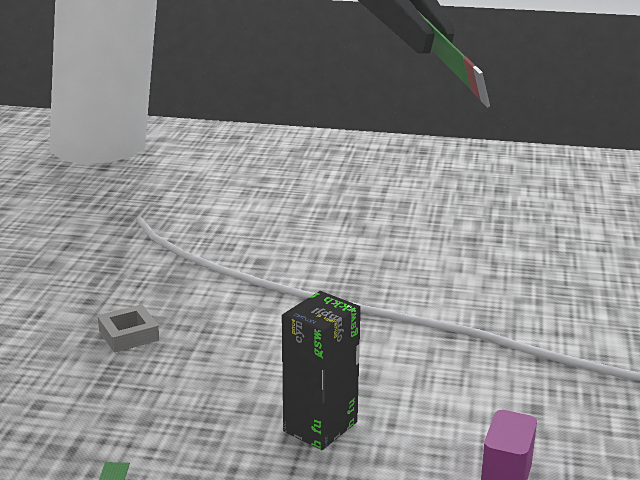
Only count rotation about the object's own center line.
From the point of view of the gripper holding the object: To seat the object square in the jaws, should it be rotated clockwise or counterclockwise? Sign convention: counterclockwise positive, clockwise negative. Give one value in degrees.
26

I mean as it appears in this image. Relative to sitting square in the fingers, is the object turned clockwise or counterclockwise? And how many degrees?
26 degrees counterclockwise

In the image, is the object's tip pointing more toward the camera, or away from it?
Toward

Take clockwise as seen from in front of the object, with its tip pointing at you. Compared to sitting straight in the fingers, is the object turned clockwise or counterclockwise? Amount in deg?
26 degrees counterclockwise
